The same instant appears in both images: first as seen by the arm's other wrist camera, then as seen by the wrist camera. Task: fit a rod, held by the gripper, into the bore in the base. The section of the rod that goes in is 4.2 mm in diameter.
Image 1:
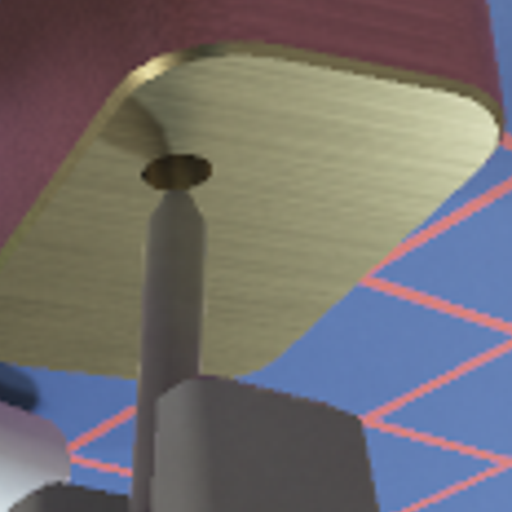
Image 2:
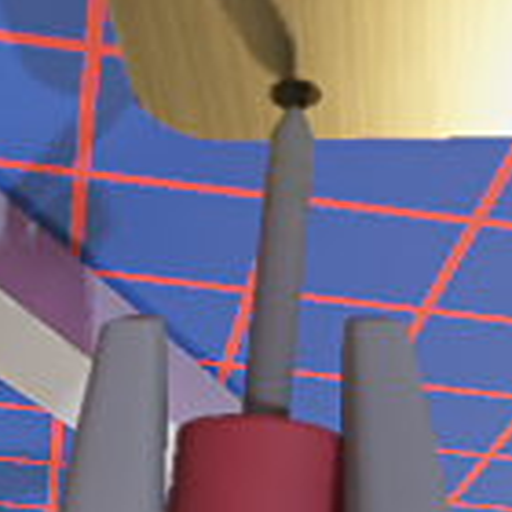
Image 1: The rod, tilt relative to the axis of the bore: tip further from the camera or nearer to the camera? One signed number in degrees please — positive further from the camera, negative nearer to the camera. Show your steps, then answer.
Tip at (177, 197)
10 mm back along its center line: (172, 320)
If it were straight, that would be at (189, 330)
The difference has a component of 8.8 px nearer to the camera
At about 6.87 px/mm, that's 8.8 / 6.87 = 1.3 mm
Its rear end leans asin(1.3 / 10) = 7° that way, so its tip points further from the camera
=> +7

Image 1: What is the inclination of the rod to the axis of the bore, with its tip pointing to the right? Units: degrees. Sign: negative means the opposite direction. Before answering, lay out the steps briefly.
Tip at (177, 197)
10 mm back along its center line: (172, 320)
If it were straight, that would be at (189, 330)
The difference has a component of 16.3 px to the left
At about 15.23 px/mm, that's 16.3 / 15.23 = 1.1 mm
Its rear end leans asin(1.1 / 10) = 6° that way, so its tip points to the right
=> +6
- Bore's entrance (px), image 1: (177, 172)
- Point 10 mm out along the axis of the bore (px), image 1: (188, 304)
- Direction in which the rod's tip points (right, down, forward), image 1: [0.04, -0.89, 0.45]
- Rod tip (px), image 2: (294, 112)
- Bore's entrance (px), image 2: (294, 94)
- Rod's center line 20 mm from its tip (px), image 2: (273, 328)
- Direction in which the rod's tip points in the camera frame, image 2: [0.10, -0.97, 0.24]
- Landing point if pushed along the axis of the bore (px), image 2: (295, 95)
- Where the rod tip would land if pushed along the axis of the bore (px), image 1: (175, 173)
